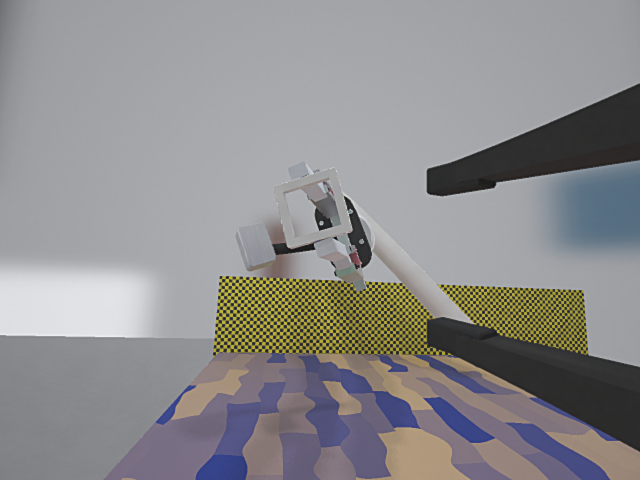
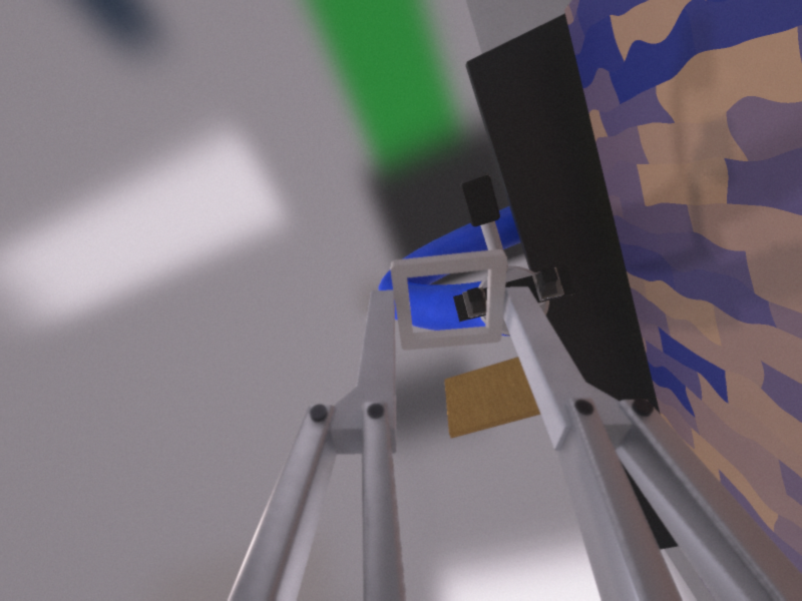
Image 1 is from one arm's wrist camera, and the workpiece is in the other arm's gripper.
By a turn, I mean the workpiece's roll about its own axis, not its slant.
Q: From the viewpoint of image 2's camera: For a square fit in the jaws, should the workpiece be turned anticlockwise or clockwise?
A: clockwise

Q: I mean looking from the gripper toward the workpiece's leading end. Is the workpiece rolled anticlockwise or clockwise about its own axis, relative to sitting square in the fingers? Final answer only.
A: anticlockwise

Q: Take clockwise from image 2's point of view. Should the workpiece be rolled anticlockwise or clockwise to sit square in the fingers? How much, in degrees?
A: clockwise, 5°

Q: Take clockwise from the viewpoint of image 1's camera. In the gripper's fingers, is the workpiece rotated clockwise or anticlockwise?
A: clockwise
